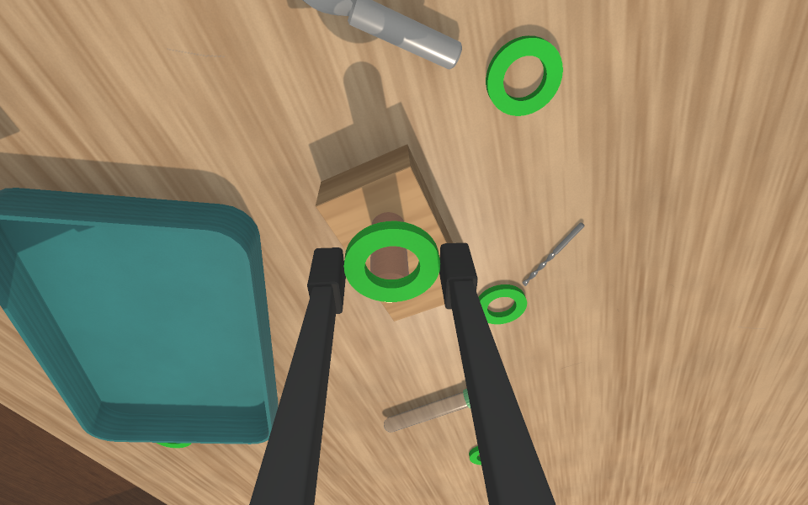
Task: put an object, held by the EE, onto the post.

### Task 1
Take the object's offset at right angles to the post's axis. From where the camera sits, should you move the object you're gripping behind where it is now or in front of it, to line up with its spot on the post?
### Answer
Behind
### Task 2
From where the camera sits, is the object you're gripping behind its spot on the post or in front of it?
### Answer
In front
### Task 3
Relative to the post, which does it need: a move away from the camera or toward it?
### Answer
away
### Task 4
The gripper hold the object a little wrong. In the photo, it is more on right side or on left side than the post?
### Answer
Right side
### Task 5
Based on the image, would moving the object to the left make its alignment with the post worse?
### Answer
No
